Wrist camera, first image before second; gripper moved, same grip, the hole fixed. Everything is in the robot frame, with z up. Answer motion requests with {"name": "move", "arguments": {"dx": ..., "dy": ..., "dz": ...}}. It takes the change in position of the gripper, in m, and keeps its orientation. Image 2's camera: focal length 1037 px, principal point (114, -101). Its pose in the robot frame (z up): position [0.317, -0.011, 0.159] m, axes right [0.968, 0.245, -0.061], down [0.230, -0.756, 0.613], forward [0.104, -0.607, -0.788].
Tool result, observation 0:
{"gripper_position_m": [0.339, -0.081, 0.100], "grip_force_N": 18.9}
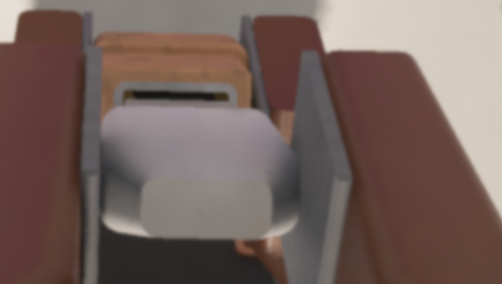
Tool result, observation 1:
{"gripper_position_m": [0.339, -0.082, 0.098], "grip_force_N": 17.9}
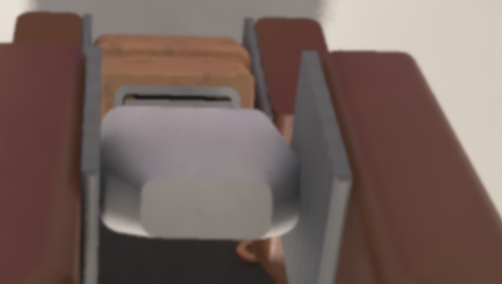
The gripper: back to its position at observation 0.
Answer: {"name": "move", "arguments": {"dx": 0.000, "dy": 0.001, "dz": 0.002}}
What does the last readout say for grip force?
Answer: 17.9 N
